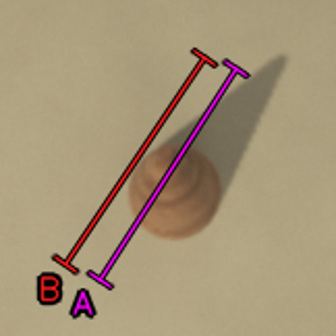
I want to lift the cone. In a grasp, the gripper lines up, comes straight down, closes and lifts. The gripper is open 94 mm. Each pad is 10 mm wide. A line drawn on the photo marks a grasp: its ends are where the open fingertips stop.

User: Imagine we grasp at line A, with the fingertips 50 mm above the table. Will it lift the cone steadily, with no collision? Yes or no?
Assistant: Yes
